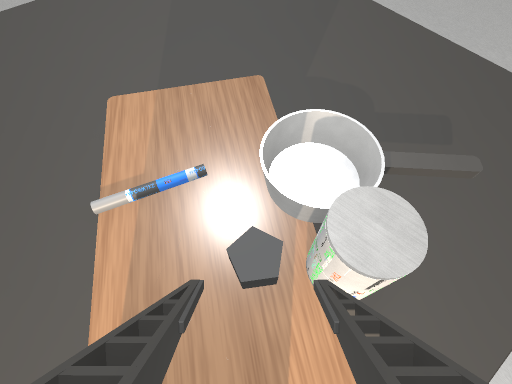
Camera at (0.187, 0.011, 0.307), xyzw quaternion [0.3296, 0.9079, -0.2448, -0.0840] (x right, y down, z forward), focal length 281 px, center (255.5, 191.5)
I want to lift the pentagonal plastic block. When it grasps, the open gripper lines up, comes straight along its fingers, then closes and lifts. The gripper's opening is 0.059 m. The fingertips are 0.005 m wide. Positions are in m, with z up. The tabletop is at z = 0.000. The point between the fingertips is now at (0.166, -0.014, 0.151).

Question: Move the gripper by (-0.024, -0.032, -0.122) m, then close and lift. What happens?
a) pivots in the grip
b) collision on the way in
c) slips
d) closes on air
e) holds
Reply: e
